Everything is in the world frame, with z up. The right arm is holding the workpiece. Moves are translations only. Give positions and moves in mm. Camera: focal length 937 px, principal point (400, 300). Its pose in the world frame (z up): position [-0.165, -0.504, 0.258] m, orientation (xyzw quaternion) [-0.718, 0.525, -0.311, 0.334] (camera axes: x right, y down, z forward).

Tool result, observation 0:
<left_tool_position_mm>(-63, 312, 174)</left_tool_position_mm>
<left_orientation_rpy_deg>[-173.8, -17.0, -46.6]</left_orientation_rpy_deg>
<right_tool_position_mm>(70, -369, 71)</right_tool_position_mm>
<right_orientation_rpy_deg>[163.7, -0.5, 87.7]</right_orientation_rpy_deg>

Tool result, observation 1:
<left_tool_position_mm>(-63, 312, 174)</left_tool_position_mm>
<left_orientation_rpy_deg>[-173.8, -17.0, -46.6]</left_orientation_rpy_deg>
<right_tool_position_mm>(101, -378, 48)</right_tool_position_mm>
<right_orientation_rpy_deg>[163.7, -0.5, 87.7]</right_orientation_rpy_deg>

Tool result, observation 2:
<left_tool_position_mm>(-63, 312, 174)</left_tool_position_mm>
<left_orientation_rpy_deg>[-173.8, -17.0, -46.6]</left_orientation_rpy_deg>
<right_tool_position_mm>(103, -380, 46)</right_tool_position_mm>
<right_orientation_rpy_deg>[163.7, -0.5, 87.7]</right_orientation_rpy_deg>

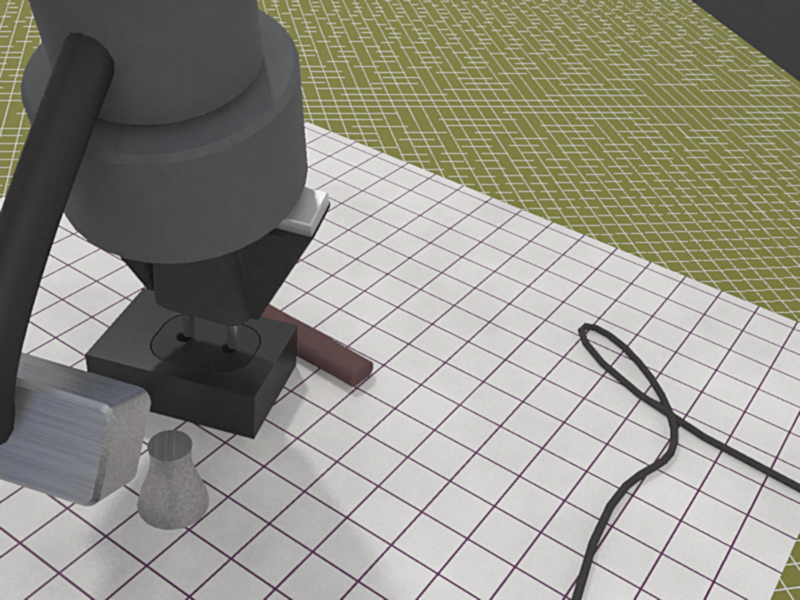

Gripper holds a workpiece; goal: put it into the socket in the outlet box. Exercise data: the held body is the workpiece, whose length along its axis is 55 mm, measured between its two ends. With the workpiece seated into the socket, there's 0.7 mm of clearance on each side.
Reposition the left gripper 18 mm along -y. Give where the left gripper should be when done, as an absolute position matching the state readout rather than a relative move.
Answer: (-63, 294, 174)

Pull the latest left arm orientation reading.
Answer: [-173.8, -17.0, -46.6]
